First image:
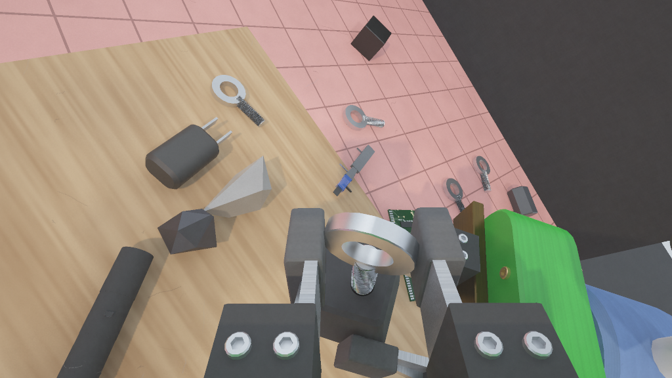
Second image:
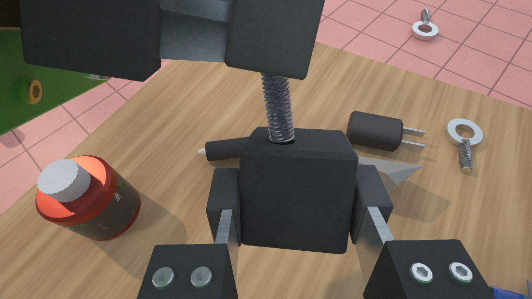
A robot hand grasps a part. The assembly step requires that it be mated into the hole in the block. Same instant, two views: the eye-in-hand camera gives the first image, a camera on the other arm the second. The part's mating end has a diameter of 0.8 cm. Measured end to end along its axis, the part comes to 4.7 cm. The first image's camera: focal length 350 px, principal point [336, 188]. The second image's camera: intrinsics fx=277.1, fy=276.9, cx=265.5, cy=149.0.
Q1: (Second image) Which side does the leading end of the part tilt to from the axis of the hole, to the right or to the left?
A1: right
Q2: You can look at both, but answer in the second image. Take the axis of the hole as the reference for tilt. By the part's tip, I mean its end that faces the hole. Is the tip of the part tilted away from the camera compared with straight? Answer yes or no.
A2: yes
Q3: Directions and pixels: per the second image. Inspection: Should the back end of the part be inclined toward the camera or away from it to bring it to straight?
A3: The back end should be inclined 7° away from the camera.
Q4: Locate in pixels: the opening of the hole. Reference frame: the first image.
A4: [362, 284]
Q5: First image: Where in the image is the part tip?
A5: [362, 283]
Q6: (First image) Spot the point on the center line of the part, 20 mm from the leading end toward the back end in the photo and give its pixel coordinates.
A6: [366, 264]
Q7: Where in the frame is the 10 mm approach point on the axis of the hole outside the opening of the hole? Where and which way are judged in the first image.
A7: [361, 270]
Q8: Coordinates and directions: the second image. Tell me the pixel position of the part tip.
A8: [282, 138]
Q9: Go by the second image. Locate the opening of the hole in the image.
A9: [281, 140]
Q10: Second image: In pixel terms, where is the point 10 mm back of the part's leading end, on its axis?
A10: [278, 107]
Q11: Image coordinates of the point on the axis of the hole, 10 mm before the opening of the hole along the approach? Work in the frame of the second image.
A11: [283, 109]
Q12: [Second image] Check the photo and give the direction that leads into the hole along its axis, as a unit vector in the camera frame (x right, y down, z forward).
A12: [-0.02, 0.95, 0.31]
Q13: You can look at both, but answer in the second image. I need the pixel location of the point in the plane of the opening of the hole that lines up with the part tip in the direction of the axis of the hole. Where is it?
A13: [282, 140]
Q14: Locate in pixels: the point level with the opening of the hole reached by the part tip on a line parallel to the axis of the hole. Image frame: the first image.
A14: [362, 284]
